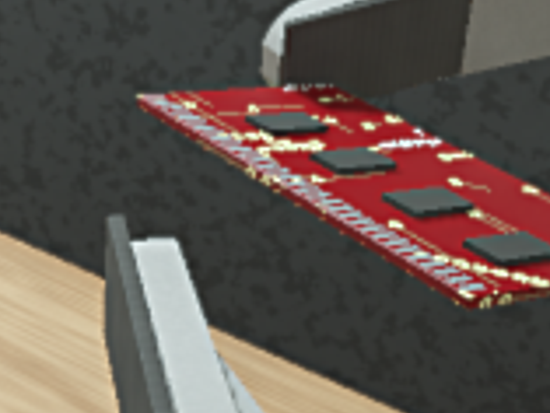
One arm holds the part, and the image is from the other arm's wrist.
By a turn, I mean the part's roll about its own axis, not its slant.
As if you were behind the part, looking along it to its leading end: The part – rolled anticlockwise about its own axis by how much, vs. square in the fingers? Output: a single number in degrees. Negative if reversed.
-5
